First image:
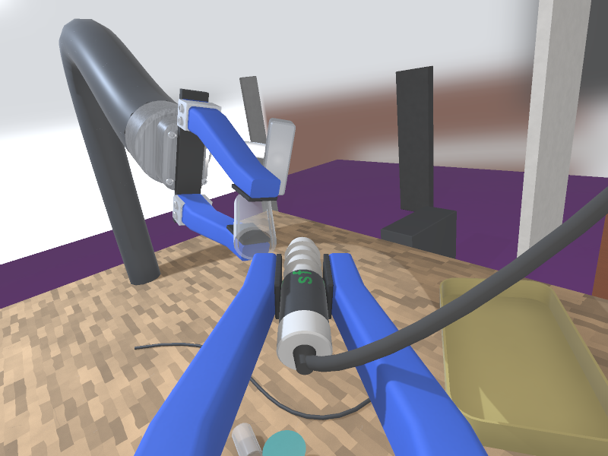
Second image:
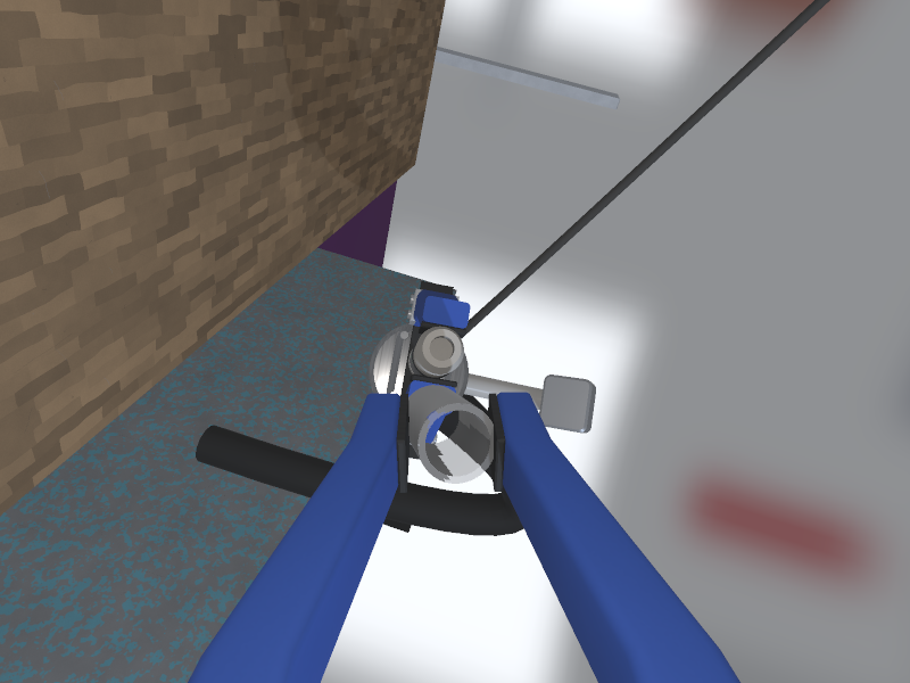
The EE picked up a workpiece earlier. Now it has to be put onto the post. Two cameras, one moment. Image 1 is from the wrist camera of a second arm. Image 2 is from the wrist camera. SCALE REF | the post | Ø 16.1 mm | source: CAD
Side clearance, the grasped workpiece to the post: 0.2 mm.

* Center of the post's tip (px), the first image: [302, 248]
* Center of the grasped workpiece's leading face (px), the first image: [255, 243]
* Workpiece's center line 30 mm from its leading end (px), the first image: [252, 209]
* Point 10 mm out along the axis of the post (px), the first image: [302, 237]
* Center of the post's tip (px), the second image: [442, 348]
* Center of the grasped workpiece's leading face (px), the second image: [433, 417]
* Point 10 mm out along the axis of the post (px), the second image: [445, 345]
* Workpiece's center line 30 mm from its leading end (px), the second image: [454, 439]
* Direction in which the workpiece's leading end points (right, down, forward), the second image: [-0.19, -0.04, 0.98]
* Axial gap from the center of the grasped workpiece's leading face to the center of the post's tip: 2.7 mm
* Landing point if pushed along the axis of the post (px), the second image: [432, 416]
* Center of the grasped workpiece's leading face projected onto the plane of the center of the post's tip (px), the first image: [254, 247]
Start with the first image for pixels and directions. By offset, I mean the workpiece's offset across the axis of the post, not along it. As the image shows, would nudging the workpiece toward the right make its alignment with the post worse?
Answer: No
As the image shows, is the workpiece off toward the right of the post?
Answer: No
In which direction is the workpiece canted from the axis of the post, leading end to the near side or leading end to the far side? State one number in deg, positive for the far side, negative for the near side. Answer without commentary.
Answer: +7
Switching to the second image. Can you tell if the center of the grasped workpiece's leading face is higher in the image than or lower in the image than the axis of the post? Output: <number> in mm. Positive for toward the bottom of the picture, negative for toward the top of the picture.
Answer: +21.7
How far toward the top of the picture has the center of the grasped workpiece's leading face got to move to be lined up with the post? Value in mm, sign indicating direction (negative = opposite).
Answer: +21.7
